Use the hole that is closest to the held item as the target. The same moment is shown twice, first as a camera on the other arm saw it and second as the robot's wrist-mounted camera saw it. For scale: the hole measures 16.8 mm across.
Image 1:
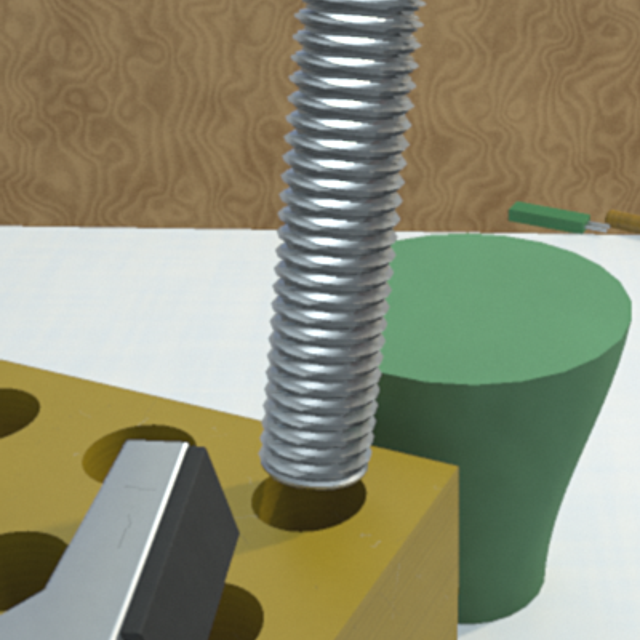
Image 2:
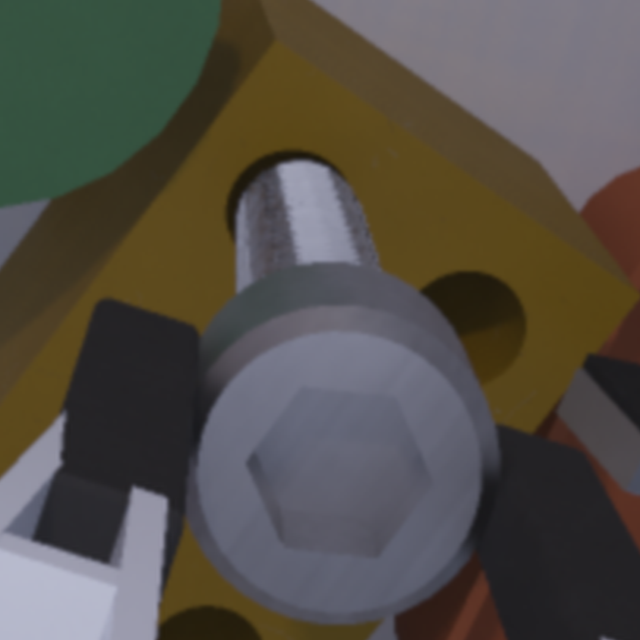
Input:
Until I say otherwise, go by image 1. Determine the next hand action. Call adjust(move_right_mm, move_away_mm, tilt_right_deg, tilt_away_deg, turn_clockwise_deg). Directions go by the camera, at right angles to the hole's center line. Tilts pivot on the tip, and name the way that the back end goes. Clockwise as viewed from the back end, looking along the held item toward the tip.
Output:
adjust(-1.1, 0.4, -9, -6, 0)
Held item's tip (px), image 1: [314, 465]
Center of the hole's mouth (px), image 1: [309, 496]
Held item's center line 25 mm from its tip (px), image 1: [330, 306]
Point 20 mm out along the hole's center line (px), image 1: [300, 381]
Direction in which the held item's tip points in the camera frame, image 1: [-0.17, 0.91, 0.38]
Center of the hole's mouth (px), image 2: [290, 211]
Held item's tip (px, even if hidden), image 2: [299, 220]
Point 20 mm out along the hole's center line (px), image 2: [309, 272]
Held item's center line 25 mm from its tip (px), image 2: [307, 267]
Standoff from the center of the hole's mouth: 5.9 mm
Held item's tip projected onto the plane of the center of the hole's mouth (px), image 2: [294, 203]
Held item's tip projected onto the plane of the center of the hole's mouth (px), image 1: [317, 497]

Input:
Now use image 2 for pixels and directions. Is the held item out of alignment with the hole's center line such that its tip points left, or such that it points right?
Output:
Right

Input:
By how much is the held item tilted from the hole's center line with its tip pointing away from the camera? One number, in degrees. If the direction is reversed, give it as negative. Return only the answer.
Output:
10.3

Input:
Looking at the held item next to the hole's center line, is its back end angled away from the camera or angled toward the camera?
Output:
Toward
